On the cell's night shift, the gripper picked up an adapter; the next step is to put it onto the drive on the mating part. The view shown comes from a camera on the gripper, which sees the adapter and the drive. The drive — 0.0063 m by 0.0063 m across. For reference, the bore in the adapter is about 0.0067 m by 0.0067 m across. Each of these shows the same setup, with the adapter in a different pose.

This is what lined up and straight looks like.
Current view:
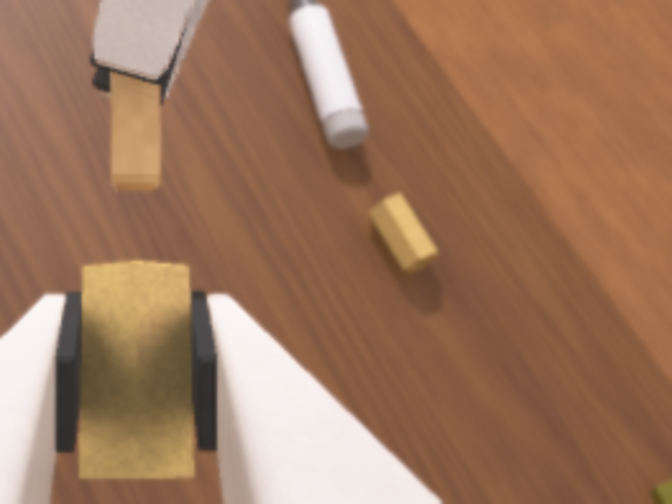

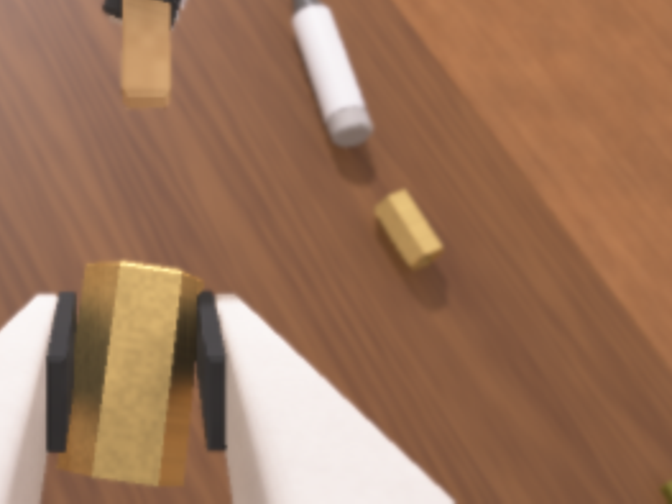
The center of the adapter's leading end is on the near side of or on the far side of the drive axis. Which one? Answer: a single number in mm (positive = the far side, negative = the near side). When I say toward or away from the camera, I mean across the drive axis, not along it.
3.8

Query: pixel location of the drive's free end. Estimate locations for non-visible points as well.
(146, 102)

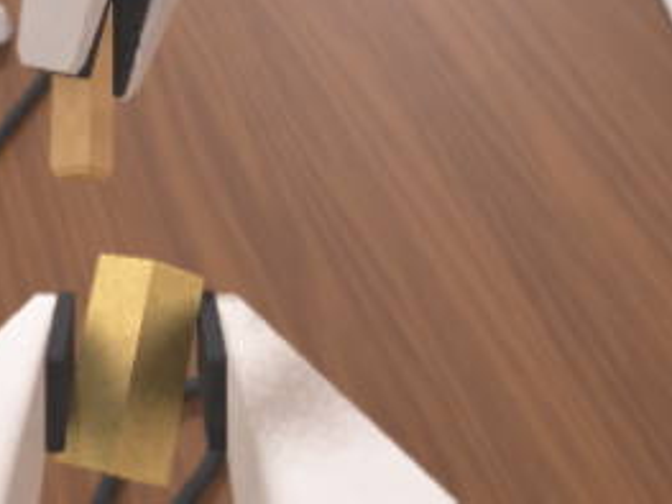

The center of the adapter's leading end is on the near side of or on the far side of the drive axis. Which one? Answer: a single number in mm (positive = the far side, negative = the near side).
-7.0

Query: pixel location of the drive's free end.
(80, 177)

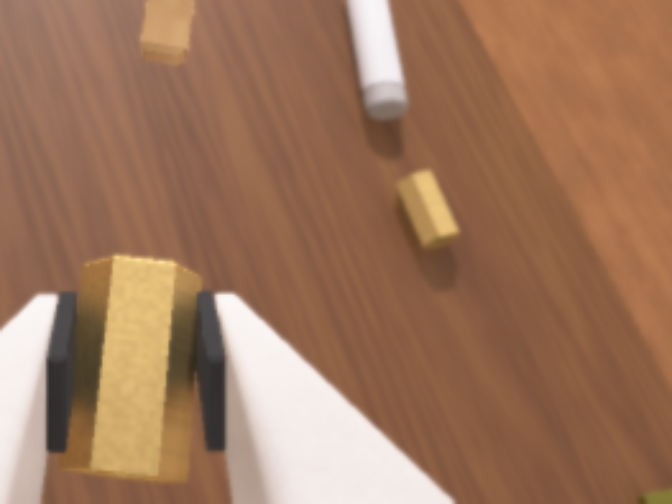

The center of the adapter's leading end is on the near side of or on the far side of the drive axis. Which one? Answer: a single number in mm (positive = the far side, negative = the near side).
0.0

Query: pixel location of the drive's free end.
(162, 58)

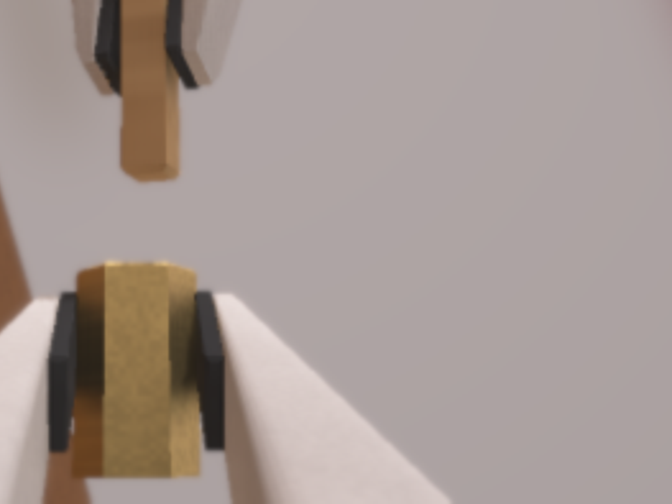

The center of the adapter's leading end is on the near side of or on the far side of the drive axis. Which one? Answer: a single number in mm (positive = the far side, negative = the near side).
0.7

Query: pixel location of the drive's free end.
(151, 177)

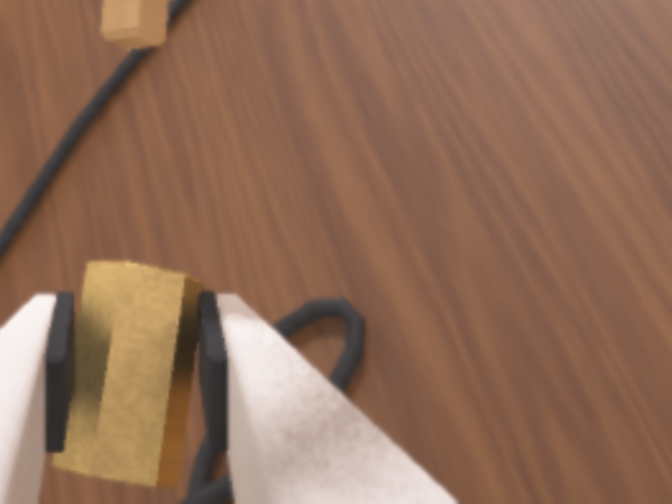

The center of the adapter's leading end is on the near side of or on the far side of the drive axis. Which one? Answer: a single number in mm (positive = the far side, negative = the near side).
4.5

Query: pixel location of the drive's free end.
(133, 42)

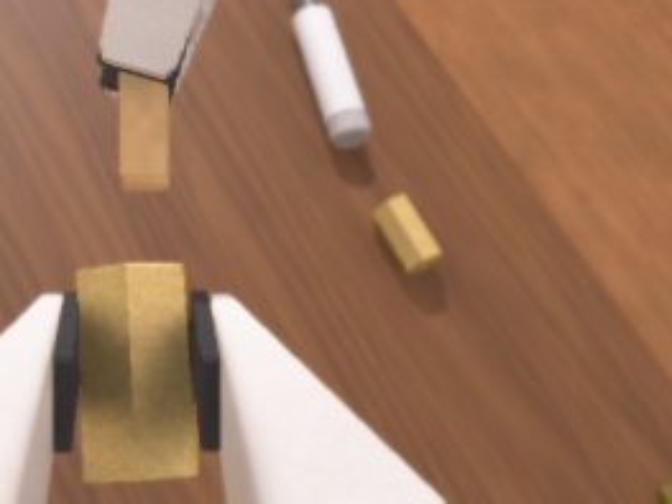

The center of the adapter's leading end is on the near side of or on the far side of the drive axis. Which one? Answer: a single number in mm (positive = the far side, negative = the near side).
1.0

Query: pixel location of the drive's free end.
(143, 186)
